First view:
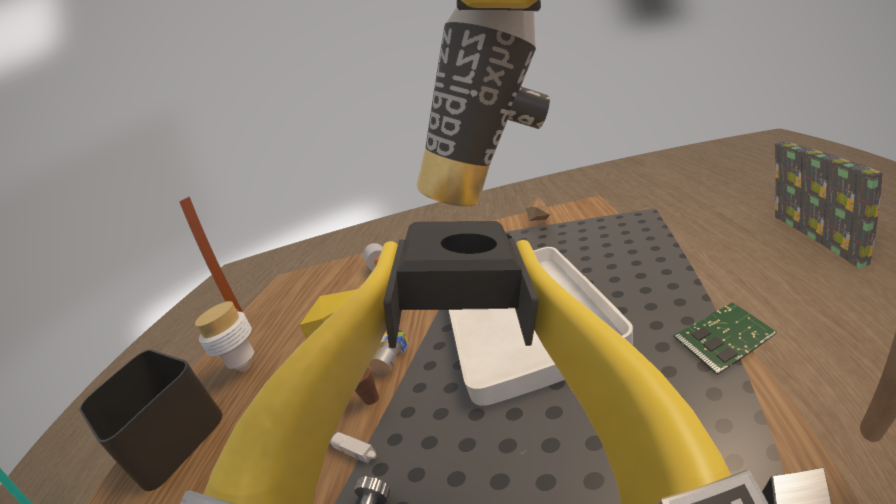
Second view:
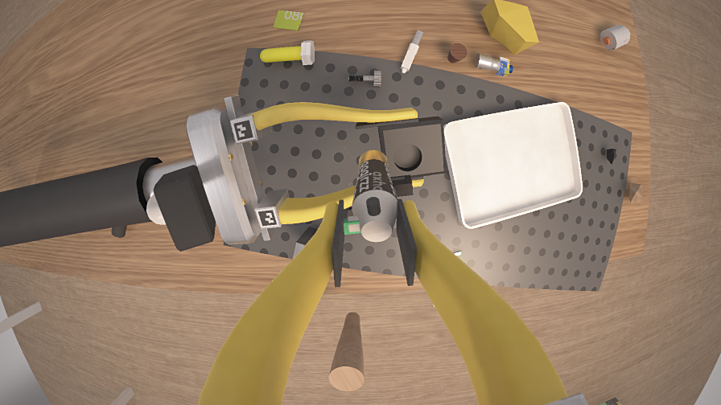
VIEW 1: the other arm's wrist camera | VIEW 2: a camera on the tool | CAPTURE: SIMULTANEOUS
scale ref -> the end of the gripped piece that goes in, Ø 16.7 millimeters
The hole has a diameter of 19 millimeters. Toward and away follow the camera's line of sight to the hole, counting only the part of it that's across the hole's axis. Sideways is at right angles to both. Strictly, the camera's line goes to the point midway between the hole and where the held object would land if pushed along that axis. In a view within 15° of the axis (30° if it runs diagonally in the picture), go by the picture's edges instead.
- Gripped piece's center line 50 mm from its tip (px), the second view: (376, 221)
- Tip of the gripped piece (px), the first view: (447, 194)
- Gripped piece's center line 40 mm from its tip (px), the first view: (488, 42)
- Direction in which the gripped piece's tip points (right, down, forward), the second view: [0.01, -0.63, 0.77]
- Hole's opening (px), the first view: (468, 242)
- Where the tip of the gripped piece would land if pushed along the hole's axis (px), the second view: (371, 152)
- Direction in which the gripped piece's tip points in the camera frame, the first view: [-0.25, 0.88, 0.41]
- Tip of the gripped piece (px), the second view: (373, 161)
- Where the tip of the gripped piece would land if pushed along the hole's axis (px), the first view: (448, 273)
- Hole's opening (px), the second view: (407, 157)
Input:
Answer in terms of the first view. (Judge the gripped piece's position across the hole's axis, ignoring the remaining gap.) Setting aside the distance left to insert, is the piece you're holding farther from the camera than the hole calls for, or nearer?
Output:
Nearer
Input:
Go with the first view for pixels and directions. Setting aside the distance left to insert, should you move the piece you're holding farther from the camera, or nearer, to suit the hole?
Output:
Farther
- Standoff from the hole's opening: 22.3 mm
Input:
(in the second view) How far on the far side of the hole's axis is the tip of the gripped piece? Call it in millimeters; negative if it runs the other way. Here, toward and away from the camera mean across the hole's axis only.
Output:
-11.8
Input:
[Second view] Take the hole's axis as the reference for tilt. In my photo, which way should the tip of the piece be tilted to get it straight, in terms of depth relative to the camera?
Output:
Away from the camera
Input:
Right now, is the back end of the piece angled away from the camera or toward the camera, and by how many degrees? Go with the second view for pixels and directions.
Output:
Away from the camera, 14 degrees
